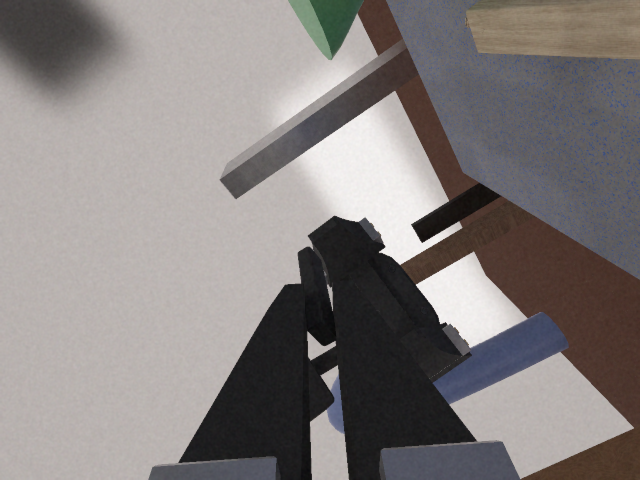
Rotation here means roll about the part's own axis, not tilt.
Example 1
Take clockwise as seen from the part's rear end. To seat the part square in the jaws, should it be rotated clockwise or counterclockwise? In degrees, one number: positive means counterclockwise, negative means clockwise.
-29
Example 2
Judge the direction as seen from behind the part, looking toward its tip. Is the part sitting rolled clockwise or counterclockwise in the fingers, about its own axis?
counterclockwise
